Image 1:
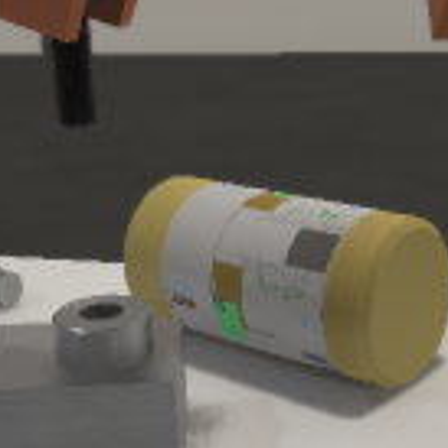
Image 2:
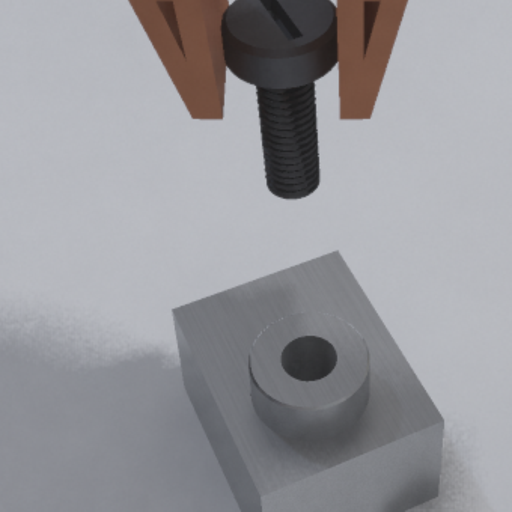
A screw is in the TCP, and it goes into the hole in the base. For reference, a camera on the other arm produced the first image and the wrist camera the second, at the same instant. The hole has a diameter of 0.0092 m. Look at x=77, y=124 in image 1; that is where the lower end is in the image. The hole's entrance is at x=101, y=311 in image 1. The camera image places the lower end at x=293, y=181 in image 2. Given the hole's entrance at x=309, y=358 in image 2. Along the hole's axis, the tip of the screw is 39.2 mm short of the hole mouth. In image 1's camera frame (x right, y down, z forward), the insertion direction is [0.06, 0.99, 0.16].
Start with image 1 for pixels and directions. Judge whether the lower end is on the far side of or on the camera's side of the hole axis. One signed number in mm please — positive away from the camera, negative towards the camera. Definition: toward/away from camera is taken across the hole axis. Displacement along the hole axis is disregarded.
0

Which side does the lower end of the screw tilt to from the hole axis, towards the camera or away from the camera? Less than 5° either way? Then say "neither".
neither

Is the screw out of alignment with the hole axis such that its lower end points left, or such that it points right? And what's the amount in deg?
1° right

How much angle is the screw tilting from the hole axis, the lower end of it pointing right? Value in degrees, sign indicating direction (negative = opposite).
1

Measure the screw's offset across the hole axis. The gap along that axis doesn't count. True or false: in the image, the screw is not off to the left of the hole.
False

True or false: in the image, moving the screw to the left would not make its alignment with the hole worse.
False

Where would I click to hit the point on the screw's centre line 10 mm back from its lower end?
x=72, y=74

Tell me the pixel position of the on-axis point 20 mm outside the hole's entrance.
x=94, y=216

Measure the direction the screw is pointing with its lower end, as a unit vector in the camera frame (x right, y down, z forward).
[0.07, 0.98, 0.17]

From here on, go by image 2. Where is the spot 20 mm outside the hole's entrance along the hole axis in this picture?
x=305, y=278

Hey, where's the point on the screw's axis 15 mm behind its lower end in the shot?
x=286, y=101

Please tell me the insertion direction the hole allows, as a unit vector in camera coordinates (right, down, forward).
[0.00, 0.73, 0.69]

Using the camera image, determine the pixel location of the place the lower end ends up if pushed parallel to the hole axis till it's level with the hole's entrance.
x=302, y=350

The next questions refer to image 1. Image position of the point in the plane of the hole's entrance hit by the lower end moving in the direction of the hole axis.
x=92, y=312
